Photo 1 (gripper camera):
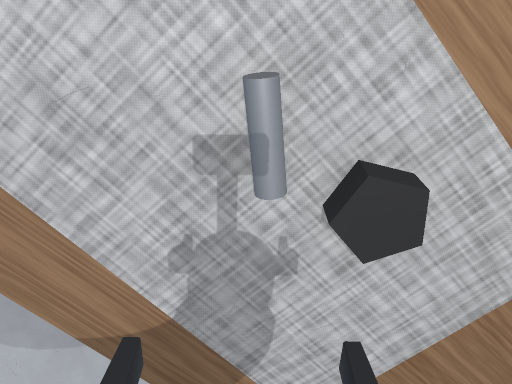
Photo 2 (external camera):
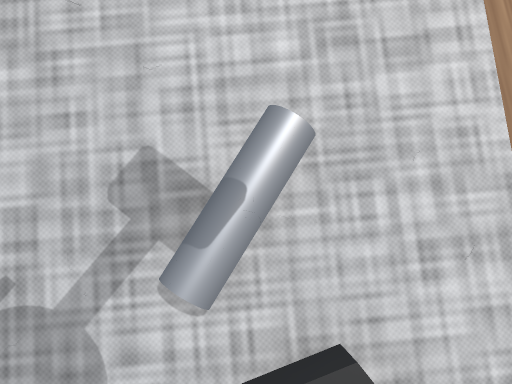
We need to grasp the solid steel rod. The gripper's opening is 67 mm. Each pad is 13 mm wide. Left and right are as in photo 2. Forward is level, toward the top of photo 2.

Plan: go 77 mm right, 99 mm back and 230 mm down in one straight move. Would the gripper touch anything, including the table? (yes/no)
yes
